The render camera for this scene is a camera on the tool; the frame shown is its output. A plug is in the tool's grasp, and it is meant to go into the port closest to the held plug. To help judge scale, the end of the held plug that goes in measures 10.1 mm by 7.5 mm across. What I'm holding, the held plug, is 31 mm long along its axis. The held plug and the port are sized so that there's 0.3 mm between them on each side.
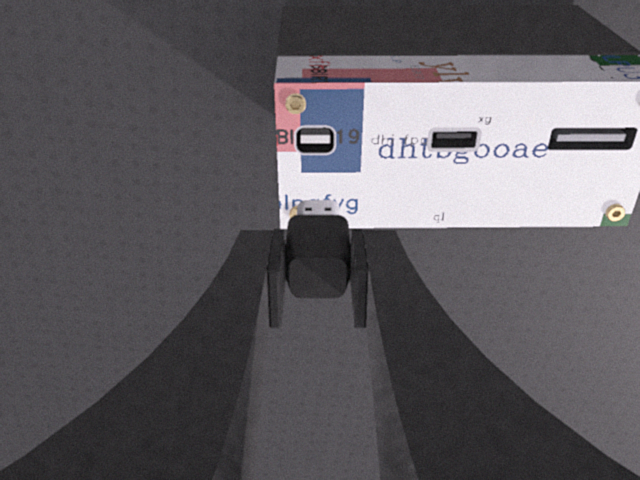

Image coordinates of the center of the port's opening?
(315, 140)
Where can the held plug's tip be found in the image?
(318, 213)
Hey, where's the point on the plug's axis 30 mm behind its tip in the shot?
(317, 276)
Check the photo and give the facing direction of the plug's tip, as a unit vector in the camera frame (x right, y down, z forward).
[0.00, -0.45, 0.89]
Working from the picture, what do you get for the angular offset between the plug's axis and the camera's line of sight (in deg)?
24°
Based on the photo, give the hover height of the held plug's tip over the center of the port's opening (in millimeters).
33.2 mm
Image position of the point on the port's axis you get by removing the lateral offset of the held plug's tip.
(316, 202)
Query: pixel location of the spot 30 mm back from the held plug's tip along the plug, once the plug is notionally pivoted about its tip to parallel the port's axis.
(319, 294)
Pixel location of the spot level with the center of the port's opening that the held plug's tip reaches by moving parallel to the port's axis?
(316, 151)
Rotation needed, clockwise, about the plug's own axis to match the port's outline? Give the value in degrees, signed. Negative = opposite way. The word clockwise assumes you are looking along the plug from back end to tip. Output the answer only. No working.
0
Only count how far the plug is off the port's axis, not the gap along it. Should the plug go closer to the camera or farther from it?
Closer
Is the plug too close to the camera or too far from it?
Too far
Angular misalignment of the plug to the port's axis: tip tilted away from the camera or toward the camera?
away
